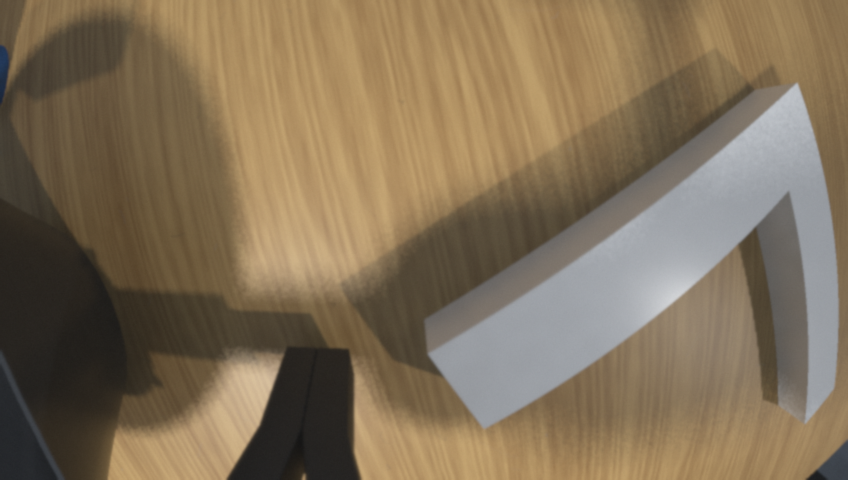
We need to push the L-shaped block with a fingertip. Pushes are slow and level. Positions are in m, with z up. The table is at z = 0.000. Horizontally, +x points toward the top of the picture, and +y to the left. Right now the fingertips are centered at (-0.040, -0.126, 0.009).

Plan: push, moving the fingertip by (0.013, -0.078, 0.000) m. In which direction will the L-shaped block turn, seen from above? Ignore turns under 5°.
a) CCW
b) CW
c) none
c

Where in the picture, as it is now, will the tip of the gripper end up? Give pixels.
(583, 315)
